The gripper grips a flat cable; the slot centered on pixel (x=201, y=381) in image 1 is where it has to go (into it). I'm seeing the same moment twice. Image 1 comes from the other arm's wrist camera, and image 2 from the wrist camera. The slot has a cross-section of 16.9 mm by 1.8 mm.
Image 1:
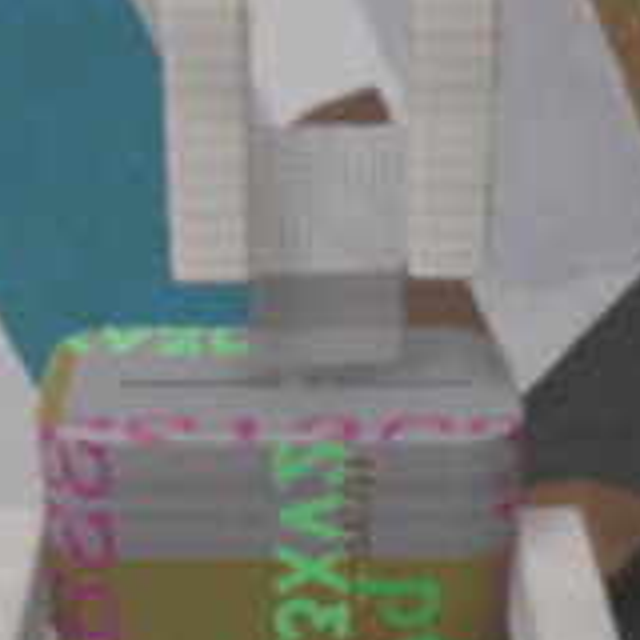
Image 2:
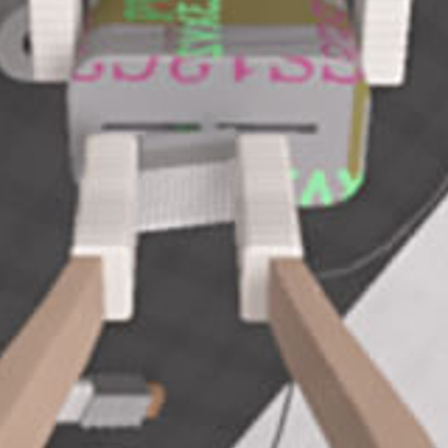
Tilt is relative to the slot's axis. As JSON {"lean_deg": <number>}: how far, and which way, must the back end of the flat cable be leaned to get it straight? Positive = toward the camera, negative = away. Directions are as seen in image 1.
{"lean_deg": 4.4}
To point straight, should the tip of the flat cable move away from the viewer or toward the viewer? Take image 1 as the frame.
away
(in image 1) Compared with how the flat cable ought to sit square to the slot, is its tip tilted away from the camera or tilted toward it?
Toward it
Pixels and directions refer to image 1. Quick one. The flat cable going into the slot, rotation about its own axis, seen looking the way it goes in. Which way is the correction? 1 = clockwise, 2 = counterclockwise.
1
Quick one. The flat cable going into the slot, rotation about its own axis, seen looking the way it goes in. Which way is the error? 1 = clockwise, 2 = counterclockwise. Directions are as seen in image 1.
2
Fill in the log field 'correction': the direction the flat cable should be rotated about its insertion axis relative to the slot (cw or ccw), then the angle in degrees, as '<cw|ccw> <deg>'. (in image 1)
cw 9.3
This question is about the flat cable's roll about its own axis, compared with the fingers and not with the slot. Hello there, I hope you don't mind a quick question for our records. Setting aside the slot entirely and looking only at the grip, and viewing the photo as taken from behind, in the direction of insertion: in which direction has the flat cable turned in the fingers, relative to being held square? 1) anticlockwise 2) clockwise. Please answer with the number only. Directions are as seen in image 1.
1
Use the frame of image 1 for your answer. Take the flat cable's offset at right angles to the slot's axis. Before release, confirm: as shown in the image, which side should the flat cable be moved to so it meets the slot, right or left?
Left
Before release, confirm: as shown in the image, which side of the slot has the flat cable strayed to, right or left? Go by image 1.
Right
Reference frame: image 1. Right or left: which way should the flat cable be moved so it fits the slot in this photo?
left
